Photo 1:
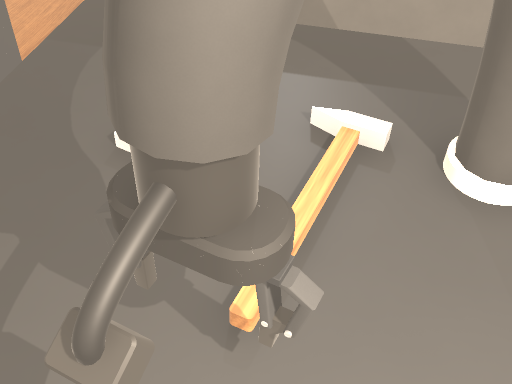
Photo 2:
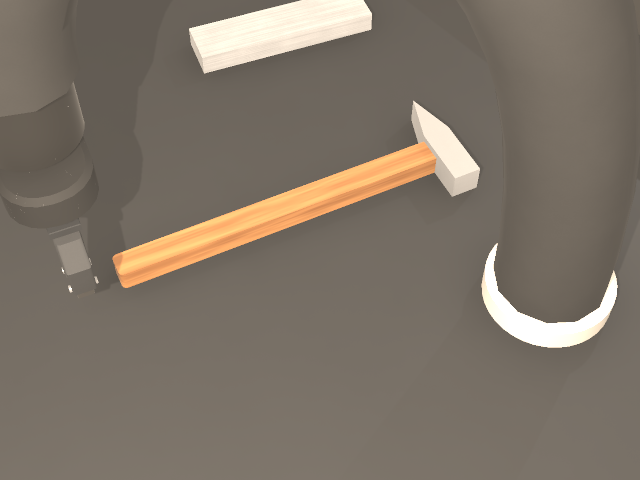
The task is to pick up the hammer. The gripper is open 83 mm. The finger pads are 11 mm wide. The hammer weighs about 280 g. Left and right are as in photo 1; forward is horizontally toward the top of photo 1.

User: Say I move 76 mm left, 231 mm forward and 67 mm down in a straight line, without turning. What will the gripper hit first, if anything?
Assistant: The table
